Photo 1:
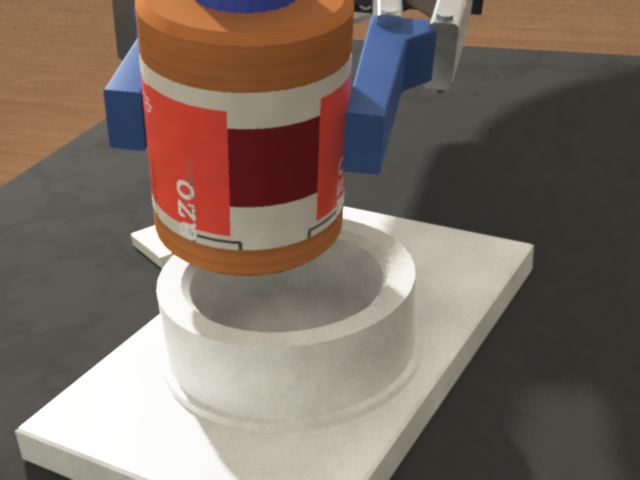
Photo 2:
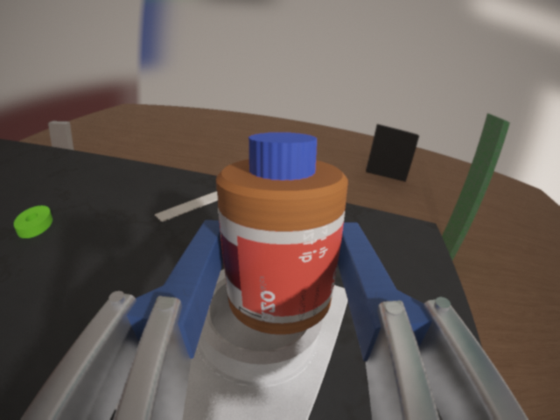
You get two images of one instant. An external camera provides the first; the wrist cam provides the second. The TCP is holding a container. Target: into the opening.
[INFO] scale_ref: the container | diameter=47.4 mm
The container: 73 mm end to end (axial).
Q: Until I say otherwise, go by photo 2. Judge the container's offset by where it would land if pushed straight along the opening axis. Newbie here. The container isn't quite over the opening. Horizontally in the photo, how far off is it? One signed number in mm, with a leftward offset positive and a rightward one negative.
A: -9.5 mm
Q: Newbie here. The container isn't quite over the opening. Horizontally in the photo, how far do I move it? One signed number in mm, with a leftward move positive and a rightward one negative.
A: +9.5 mm
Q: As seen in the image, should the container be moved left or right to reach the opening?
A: Left
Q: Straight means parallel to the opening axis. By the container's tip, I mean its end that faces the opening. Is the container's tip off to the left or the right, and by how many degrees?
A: The right, 6°
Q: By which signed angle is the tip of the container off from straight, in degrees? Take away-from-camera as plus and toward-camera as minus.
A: -6°
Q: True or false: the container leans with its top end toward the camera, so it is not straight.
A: False
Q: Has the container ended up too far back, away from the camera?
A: No
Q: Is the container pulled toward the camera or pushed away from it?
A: pulled
